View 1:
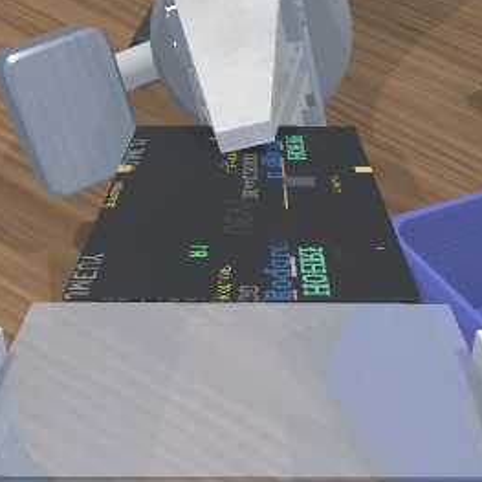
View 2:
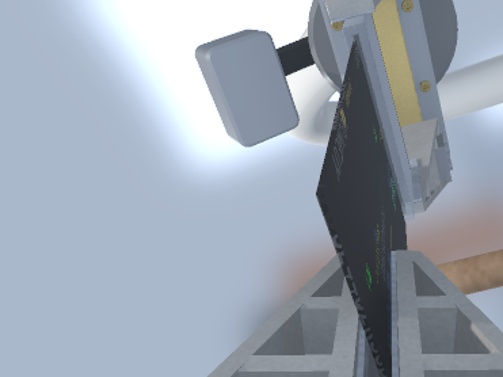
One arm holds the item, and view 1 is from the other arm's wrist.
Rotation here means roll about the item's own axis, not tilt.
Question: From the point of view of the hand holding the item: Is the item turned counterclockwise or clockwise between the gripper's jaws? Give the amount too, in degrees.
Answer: counterclockwise, 14°
